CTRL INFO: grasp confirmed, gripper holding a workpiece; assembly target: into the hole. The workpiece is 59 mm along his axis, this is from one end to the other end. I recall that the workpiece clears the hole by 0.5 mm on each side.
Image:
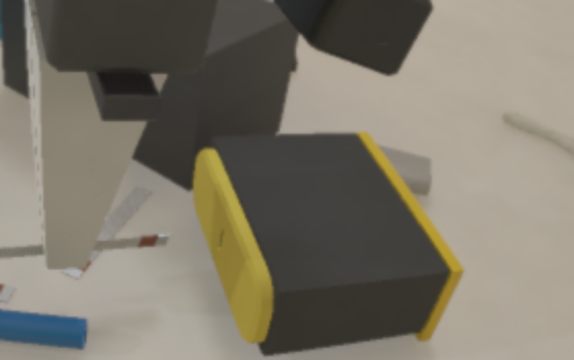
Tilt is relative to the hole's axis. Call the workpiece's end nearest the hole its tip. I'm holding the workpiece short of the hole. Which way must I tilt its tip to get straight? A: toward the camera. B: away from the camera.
A

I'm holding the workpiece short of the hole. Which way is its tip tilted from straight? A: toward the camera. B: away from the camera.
B

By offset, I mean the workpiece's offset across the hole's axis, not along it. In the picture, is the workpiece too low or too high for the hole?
It's too high in the picture.

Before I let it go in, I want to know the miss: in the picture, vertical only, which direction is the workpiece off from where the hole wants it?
Up

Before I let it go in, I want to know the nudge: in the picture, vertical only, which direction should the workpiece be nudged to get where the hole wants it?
Down
